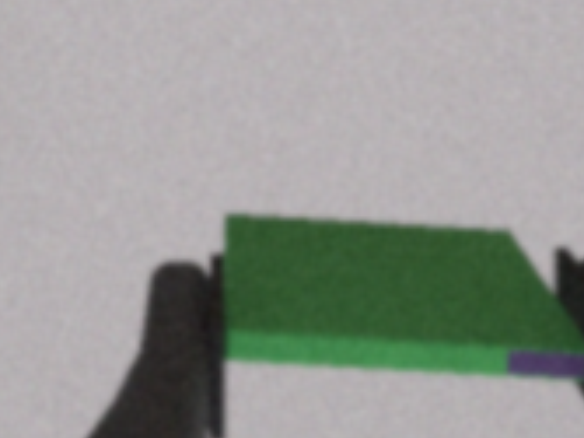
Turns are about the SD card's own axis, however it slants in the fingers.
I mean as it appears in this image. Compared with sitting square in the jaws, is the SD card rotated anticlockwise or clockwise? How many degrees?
clockwise, 4°
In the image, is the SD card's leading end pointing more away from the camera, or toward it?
away
